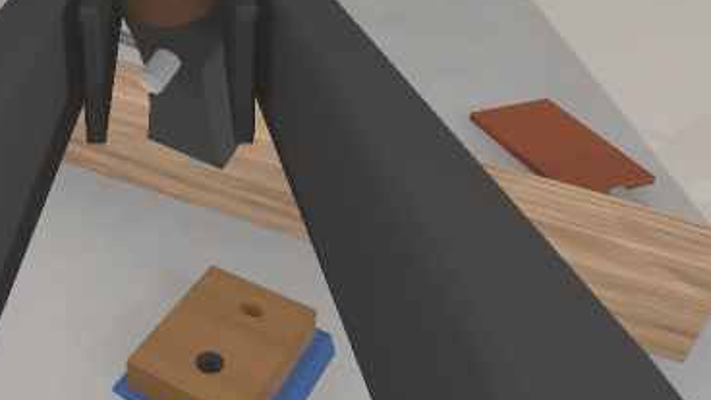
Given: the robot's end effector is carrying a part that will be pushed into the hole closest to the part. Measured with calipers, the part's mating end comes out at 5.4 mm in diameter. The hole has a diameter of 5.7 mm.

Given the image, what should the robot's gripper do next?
Swing the part's back end 6° right and 20° to the far side, pivoting on its tip. Shift the part 2 mm right and 2 mm to the near side. Then push it straight in.
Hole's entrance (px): [209, 362]
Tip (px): [201, 152]
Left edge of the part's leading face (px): [185, 153]
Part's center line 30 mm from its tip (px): [178, 33]
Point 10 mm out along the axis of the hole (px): [209, 323]
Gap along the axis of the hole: 47 mm
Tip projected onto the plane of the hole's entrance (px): [201, 352]
